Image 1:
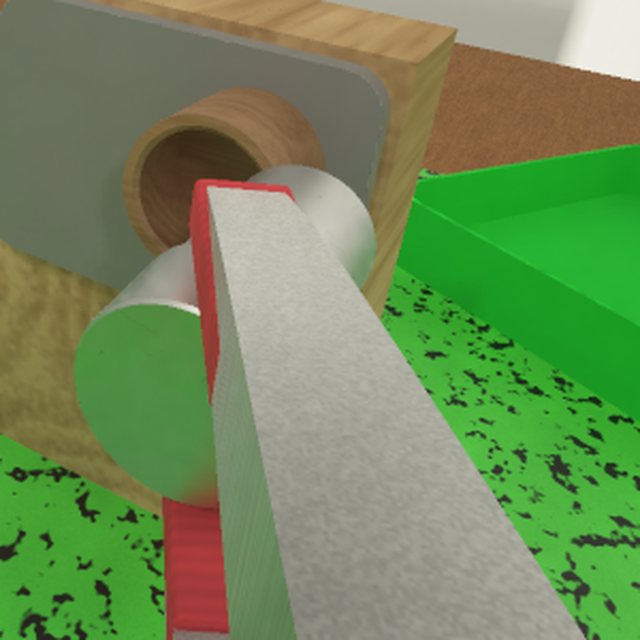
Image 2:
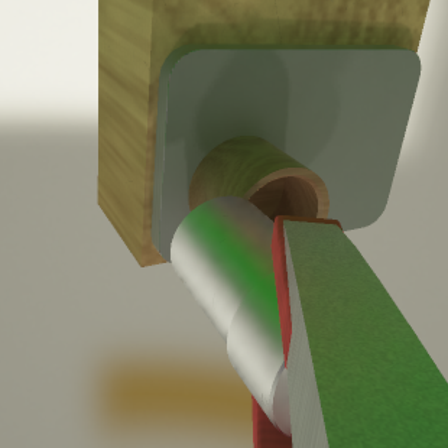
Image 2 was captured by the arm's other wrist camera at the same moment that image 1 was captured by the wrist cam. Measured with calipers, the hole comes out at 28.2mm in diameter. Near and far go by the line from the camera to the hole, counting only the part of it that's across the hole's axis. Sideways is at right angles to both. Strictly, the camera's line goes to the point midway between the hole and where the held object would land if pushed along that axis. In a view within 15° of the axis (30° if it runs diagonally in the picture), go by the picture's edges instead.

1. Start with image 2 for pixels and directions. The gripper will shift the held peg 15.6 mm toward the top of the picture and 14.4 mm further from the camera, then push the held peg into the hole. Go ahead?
No. Tilt the held peg's rear end 4° further from the camera, pivoting on its tip. Then make that move, and guide it straight in.
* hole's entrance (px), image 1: [199, 200]
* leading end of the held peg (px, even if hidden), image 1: [302, 231]
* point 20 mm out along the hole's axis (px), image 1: [150, 237]
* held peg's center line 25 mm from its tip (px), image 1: [256, 295]
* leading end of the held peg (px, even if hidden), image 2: [216, 240]
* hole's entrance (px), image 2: [280, 223]
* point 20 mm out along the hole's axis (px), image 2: [322, 259]
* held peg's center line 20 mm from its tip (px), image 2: [251, 278]
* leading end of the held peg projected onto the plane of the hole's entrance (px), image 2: [214, 238]
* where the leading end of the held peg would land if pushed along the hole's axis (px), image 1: [303, 230]
